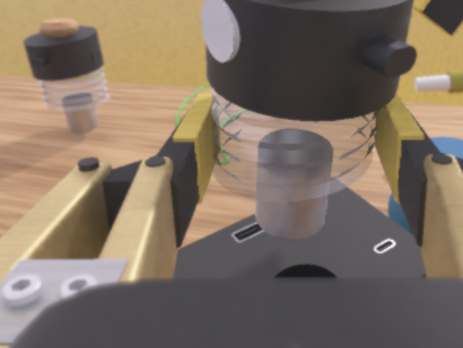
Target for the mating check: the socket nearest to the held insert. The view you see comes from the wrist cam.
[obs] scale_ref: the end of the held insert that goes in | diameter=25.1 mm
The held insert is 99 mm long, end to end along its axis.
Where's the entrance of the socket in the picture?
[306, 292]

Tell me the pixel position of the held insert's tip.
[290, 216]

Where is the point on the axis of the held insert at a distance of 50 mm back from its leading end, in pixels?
[300, 92]

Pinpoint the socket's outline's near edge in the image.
[307, 324]

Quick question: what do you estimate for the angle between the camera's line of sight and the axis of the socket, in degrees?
42 deg

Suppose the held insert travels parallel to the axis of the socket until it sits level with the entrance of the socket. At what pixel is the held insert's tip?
[291, 278]

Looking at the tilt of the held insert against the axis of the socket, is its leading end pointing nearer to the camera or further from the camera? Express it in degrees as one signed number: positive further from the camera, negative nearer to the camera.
0

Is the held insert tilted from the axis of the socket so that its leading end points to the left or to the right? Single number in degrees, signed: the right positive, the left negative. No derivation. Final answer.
-5

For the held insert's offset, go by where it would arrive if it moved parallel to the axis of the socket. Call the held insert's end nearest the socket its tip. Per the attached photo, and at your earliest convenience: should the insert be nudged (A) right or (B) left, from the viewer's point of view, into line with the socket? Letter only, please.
A

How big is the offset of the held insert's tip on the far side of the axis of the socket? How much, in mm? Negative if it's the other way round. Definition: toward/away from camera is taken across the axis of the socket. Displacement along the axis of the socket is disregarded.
6.6

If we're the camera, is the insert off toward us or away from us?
away from us
